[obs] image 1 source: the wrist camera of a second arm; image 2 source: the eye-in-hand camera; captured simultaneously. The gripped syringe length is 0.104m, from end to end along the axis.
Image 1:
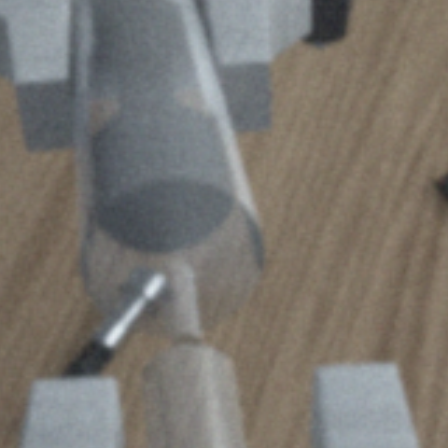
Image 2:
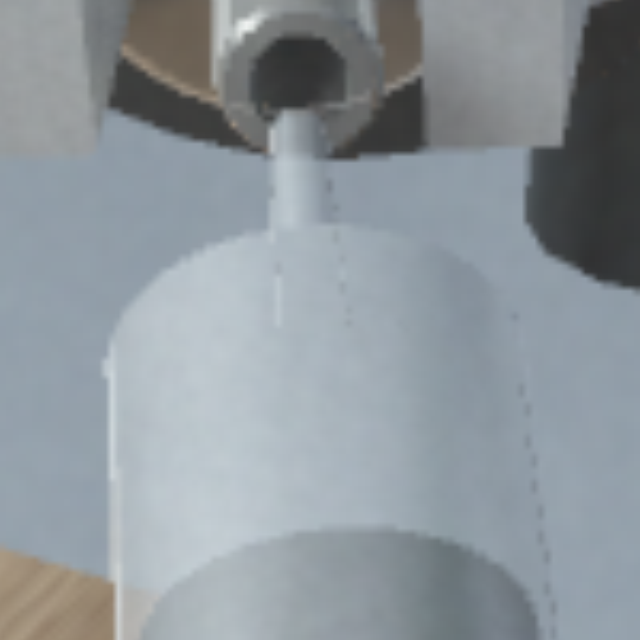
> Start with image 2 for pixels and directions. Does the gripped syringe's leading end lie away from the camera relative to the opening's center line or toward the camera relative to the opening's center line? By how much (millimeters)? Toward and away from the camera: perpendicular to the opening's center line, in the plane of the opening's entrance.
Away, 1.0 mm
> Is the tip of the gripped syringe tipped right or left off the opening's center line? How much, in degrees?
0°
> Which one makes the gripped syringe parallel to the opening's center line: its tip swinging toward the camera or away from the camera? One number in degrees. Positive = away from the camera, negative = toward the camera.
+20
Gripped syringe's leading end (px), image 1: x=186, y=345
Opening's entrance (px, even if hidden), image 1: x=186, y=369
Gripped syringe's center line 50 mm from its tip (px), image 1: x=152, y=131
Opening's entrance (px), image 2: x=300, y=84
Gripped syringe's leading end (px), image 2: x=297, y=131
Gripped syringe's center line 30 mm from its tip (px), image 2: x=335, y=592
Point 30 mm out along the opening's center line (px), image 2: x=323, y=364
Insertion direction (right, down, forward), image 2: [-0.11, -0.62, 0.78]
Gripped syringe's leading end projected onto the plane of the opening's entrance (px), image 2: x=295, y=103
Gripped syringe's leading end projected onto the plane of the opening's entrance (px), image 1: x=190, y=374
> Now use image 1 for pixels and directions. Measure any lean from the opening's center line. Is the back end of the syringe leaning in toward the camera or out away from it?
away
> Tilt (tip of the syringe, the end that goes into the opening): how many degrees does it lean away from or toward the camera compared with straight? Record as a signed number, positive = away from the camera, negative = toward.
-20°
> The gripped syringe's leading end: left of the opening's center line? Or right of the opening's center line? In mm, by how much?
Right, 0.3 mm
